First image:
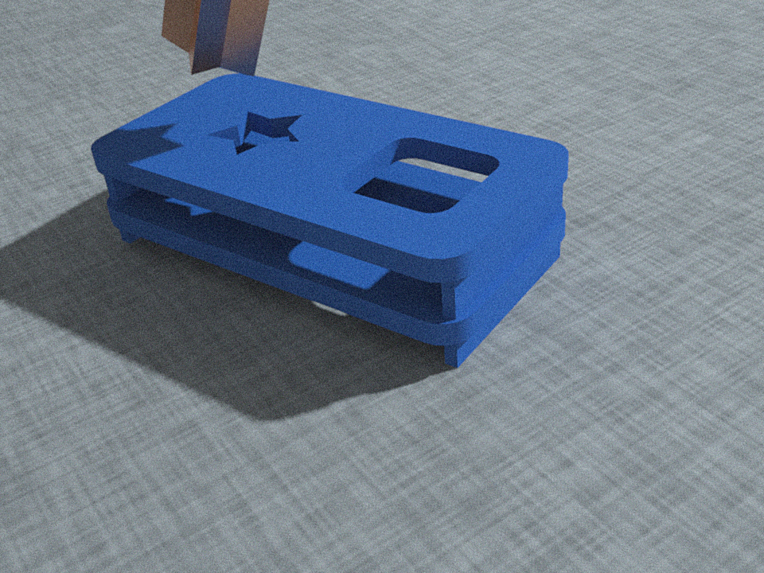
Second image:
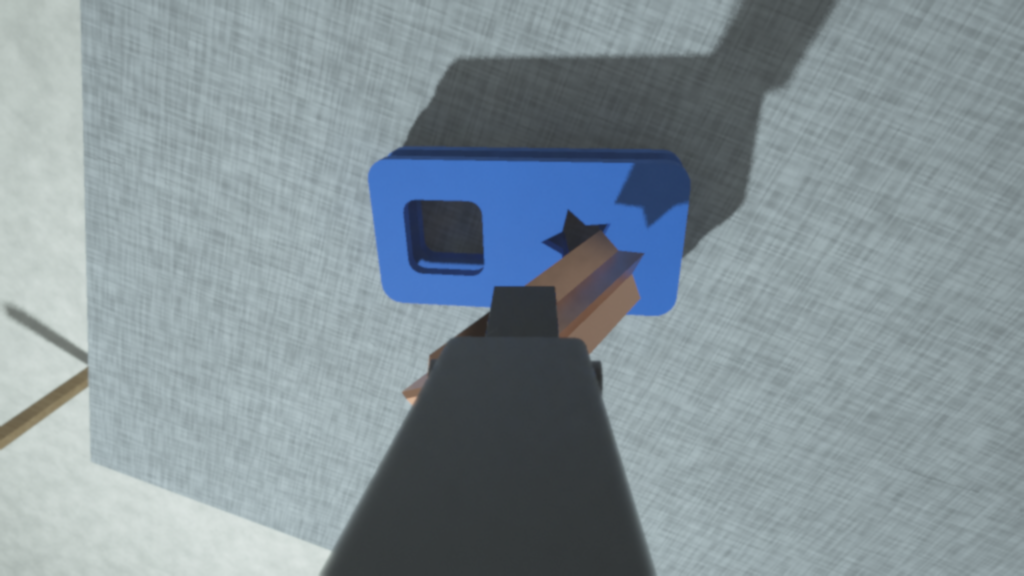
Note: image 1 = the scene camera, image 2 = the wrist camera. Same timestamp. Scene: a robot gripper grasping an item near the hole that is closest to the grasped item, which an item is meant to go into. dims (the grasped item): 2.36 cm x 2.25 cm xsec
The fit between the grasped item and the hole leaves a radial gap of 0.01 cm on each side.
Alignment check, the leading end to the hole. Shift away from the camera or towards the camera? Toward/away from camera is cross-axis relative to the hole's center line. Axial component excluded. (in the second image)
towards
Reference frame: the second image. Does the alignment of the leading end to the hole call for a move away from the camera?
no
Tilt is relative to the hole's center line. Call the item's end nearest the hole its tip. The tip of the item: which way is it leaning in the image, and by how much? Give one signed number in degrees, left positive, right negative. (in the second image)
-24°
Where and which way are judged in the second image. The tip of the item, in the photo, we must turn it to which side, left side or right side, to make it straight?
left
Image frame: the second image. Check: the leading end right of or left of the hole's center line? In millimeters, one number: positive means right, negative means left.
11
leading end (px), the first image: (214, 52)
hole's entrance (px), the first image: (258, 130)
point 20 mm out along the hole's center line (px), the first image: (245, 50)
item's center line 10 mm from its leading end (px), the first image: (219, 16)
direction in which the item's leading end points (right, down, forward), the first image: [-0.26, 0.63, 0.73]
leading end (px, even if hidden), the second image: (612, 267)
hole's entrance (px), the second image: (578, 243)
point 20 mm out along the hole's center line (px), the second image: (576, 267)
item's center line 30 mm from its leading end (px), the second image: (566, 307)
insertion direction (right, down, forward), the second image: [0.15, -0.43, 0.89]
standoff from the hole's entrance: 18 mm
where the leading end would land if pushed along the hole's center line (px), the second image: (611, 245)
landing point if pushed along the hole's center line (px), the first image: (227, 121)
